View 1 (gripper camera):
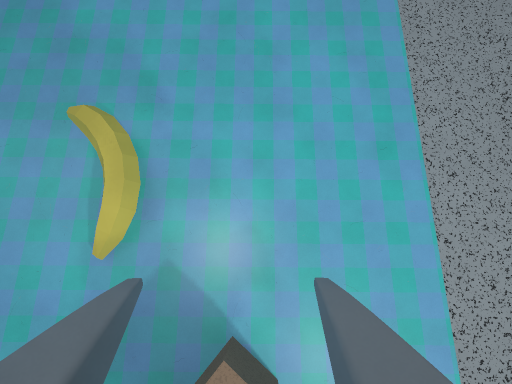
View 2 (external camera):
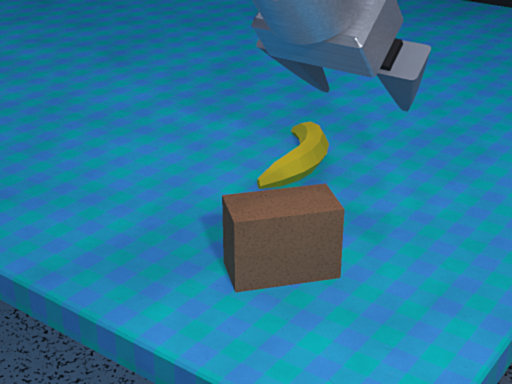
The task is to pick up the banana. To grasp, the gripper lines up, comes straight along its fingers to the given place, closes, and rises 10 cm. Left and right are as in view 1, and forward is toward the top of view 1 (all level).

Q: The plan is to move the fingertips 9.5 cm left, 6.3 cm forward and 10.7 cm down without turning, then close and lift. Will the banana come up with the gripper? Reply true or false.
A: true
